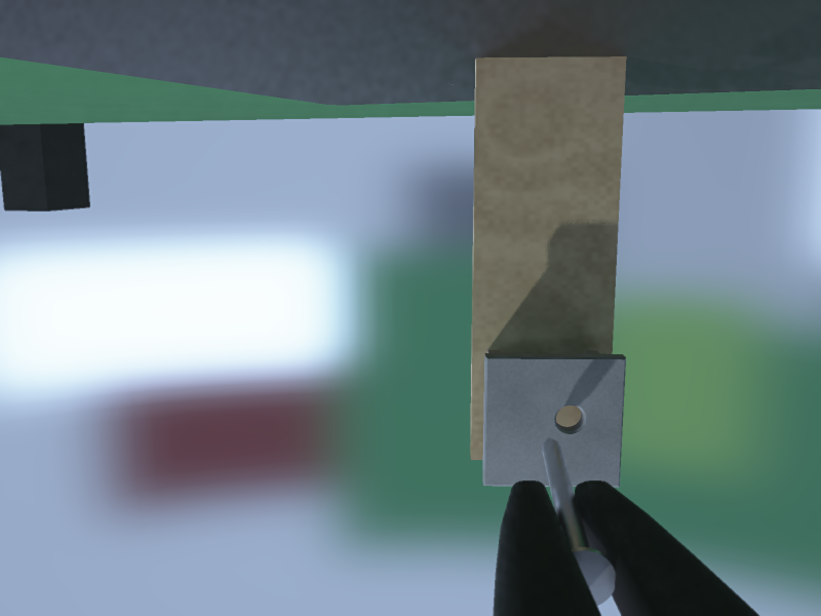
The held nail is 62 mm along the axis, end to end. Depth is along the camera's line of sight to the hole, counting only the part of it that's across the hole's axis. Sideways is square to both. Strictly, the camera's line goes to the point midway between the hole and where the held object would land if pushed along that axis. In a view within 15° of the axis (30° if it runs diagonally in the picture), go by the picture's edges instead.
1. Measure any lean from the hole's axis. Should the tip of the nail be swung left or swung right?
It should be swung left.
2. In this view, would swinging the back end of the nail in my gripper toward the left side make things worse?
Yes
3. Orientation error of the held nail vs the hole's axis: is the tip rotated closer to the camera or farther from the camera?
Farther
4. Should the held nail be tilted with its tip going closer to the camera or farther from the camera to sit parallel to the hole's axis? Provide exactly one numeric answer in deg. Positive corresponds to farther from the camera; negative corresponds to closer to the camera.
-1.9
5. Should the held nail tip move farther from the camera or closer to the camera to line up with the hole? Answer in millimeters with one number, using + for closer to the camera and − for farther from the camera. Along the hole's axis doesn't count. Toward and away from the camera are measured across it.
1.4
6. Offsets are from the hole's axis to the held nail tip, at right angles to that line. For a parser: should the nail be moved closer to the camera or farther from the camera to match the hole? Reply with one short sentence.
It should be moved closer to the camera.
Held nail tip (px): (549, 438)
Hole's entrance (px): (570, 419)
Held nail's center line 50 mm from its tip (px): (575, 542)
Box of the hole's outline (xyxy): [556, 406, 584, 432]
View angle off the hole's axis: 21.4°
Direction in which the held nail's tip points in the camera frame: [0.10, -0.18, 0.98]
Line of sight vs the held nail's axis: 20.5°
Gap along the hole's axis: 1.9 mm
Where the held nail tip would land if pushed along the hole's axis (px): (547, 435)
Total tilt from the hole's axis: 3.7°
